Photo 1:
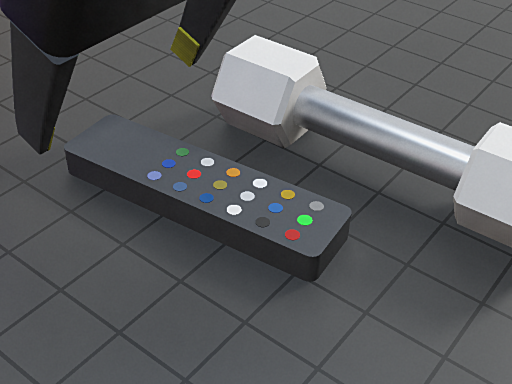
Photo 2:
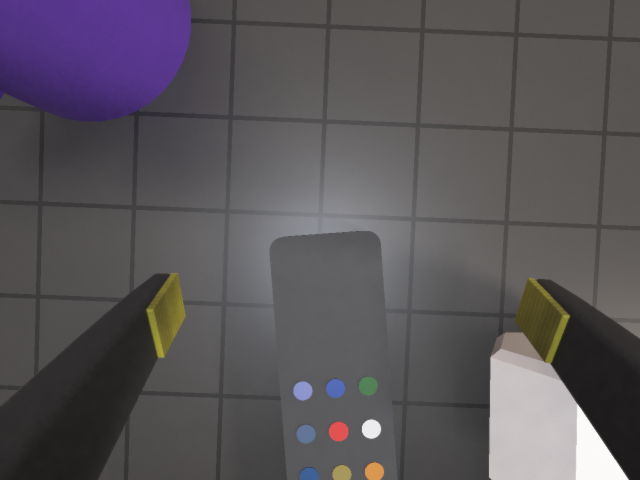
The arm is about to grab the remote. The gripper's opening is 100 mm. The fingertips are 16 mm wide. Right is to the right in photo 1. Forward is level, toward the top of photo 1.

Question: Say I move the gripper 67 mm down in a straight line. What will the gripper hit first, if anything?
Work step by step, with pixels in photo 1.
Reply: Path of the gripper's tip: [115, 95] to [127, 193]
Height above the table: 41 mm to -25 mm
After 27 mm, a finger hits the dumbbell at [223, 65].
Answer: The dumbbell
